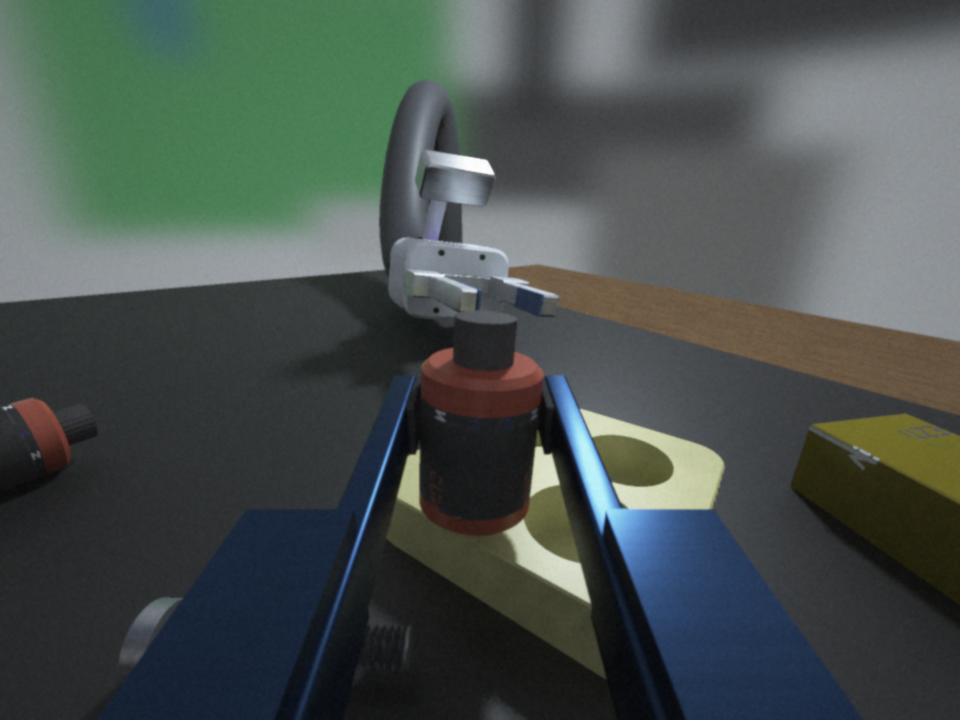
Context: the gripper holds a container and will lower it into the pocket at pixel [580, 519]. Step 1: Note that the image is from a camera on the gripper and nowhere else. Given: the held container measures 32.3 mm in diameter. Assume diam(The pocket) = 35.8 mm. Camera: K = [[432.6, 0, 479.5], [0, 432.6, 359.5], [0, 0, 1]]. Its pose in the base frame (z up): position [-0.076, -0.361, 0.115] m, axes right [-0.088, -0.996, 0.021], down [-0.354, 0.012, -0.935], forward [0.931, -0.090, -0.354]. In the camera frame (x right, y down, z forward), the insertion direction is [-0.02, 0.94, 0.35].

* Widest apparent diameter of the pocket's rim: 120 px
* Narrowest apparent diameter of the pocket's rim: 76 px

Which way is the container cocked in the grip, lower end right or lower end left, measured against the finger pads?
Left
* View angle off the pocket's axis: 50.5 deg

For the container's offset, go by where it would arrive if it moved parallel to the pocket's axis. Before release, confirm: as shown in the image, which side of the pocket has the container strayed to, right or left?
Left

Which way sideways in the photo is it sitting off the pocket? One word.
left

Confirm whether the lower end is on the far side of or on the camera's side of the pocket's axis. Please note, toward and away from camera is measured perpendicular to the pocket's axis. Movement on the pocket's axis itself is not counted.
Camera's side

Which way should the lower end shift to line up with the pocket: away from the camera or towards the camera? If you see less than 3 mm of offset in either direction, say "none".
Away
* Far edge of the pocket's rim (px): (577, 484)
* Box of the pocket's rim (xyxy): [523, 484, 640, 564]

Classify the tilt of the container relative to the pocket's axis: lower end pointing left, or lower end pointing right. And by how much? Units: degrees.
Left, 1.7 deg

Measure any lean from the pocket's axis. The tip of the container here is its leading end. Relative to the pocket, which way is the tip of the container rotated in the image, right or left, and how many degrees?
Left, 1.7 degrees

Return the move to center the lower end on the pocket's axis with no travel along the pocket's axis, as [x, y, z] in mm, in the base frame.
[2.0, -33.9, 0.0]
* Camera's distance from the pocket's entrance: 14.8 cm

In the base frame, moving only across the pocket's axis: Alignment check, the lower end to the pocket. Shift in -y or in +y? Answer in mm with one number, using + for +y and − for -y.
-33.9
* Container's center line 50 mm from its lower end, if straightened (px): (476, 342)

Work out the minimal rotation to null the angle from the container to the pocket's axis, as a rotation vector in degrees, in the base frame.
[-3, -3, 0]
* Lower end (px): (473, 503)
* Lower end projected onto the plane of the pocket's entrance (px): (473, 529)

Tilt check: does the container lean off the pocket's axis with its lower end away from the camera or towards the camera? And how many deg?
Towards, 3.6 deg

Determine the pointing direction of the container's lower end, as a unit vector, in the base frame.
[-0.05, 0.04, -1.00]
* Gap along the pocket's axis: 9.5 mm
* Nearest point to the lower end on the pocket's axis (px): (583, 494)
